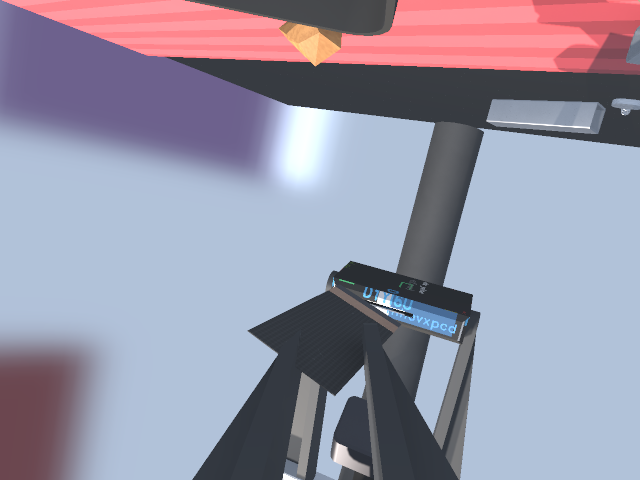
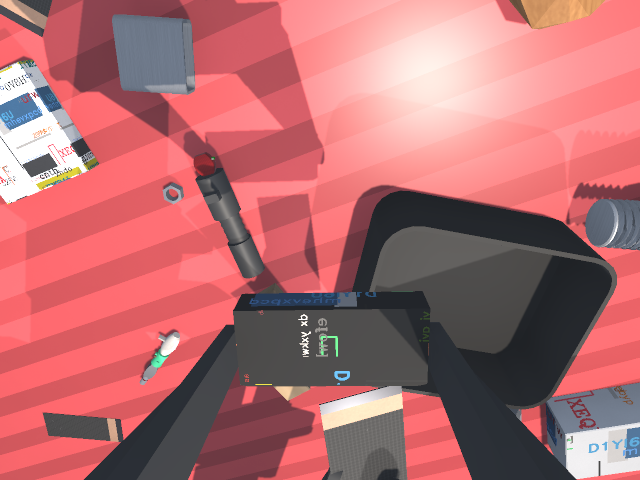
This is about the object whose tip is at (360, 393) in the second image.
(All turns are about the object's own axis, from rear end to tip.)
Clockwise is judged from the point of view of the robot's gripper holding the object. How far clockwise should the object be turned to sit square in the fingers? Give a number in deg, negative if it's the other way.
-29
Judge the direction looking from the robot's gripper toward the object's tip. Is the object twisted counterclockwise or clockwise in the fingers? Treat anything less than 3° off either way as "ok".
Clockwise
